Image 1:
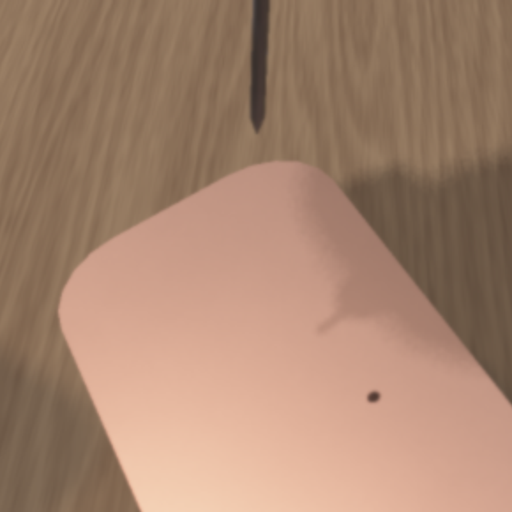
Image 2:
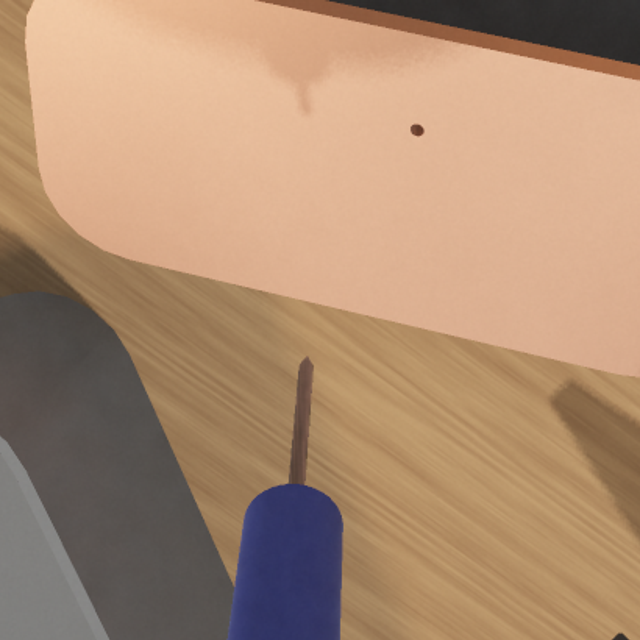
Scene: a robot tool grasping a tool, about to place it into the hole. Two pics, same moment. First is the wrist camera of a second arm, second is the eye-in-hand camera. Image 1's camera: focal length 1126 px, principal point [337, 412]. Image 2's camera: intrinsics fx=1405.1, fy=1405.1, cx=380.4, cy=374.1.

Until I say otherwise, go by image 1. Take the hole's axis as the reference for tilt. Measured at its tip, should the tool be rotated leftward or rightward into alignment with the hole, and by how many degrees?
Rightward, 18°
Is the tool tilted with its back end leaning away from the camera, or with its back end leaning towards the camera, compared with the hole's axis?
Towards
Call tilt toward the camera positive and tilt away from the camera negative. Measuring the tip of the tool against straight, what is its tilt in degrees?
-11°
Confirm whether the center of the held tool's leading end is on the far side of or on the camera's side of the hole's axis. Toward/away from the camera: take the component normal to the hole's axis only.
Far side
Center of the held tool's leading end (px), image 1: [256, 133]
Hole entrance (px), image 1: [373, 397]
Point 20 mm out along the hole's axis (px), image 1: [339, 313]
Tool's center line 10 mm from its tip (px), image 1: [259, 67]
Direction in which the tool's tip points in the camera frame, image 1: [-0.09, 0.52, 0.85]
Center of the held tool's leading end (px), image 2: [307, 356]
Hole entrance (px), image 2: [417, 130]
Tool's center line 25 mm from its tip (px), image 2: [298, 464]
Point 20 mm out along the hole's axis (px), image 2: [384, 206]
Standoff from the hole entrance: 52.0 mm
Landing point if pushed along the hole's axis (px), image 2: [405, 132]
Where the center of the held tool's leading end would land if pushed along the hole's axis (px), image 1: [363, 392]
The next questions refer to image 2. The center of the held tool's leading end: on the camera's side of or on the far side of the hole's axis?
Far side
